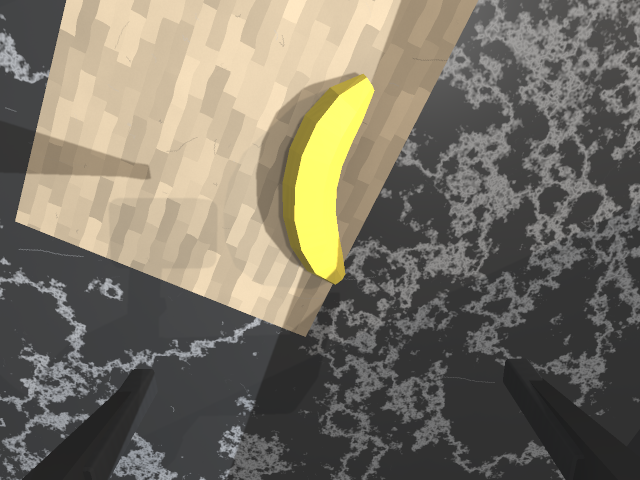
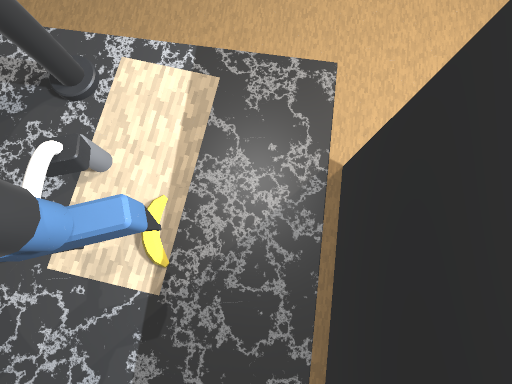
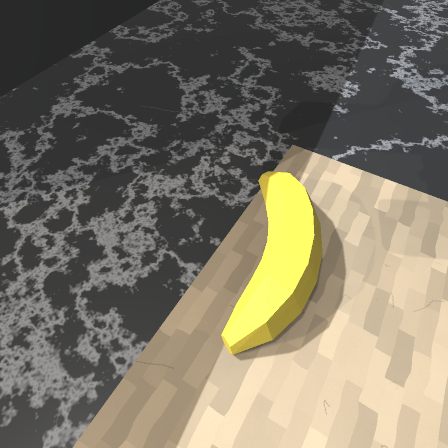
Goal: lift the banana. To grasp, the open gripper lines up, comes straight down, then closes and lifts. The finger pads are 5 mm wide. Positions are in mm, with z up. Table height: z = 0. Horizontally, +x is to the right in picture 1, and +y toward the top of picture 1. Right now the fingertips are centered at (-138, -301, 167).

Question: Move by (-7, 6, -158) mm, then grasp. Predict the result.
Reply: It's held firmly, and lifts cleanly.
